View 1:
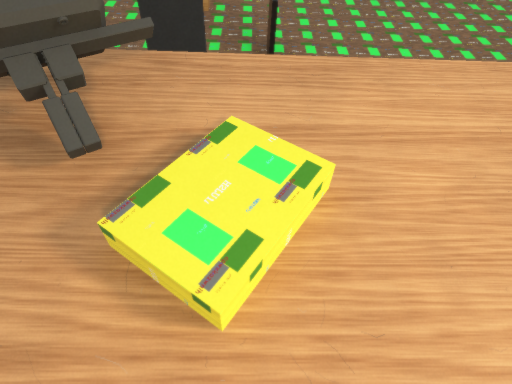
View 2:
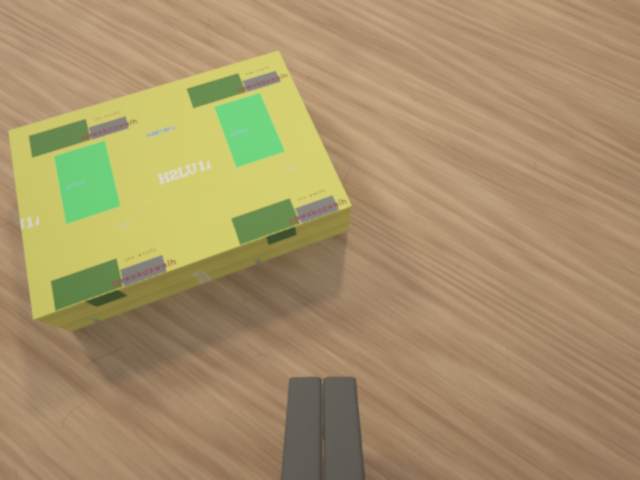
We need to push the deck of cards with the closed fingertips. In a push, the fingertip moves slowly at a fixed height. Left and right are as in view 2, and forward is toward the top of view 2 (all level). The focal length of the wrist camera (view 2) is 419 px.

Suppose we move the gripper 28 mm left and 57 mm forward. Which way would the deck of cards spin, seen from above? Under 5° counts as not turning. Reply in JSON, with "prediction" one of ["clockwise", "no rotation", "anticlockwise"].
{"prediction": "anticlockwise"}

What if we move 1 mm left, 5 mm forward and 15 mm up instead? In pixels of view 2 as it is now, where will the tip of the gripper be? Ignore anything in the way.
(316, 373)
